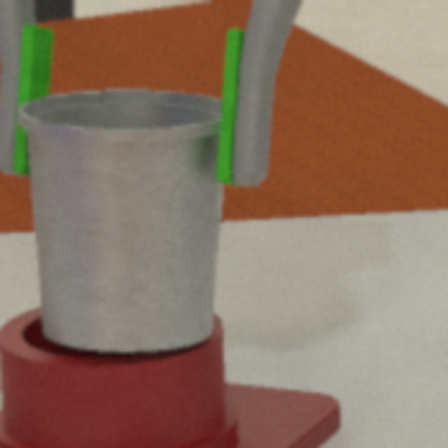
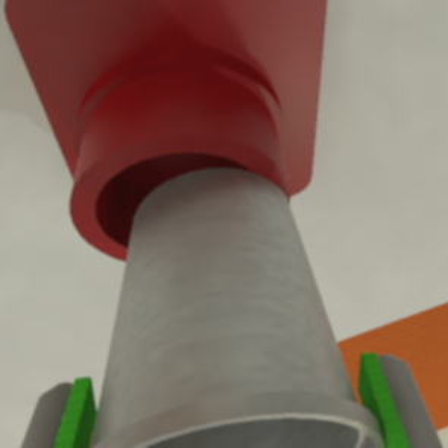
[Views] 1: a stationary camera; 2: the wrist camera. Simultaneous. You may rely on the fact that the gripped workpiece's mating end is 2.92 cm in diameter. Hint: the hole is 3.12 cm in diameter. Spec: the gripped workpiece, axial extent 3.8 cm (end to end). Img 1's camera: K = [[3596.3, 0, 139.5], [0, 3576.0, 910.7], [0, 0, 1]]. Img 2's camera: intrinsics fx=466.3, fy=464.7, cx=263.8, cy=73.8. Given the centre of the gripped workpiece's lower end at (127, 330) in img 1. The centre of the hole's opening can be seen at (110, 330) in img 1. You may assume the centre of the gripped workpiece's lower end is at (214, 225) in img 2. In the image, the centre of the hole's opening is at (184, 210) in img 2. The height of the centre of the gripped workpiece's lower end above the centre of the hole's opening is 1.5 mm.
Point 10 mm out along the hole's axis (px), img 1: (107, 274)
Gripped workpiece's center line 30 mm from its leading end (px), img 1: (127, 158)
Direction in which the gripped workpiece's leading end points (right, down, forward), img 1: [0.00, 0.92, 0.39]
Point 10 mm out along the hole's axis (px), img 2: (184, 261)
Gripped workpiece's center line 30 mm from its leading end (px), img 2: (227, 407)
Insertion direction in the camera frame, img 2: [-0.14, -0.62, 0.77]
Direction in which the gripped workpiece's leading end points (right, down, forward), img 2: [-0.15, -0.55, 0.82]
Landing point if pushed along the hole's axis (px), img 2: (213, 218)
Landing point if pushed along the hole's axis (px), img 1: (128, 338)

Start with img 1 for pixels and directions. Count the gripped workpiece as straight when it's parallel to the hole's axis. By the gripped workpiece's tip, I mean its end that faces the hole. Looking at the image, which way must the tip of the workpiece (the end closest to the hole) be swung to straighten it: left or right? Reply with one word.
right

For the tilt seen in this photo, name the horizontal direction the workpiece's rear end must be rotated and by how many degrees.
Left, 2.7°

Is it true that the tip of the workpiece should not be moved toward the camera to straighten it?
Yes

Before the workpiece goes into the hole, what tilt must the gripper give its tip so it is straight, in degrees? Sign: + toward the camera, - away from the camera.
-4.2°

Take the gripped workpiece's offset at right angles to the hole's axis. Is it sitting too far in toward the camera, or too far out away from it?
Too far in toward the camera

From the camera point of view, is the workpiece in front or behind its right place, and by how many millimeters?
In front, 5 mm

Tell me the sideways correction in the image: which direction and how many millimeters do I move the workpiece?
Left, 3 mm

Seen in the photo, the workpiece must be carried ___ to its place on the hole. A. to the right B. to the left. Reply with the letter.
B

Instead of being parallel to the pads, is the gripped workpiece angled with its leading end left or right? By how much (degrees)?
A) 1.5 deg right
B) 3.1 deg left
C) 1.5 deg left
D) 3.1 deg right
B

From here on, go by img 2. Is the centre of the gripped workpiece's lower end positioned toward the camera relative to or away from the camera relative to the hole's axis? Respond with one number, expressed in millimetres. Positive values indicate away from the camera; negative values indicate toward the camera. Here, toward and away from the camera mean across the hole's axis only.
3

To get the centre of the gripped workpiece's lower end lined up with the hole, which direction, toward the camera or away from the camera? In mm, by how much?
Toward, 3 mm
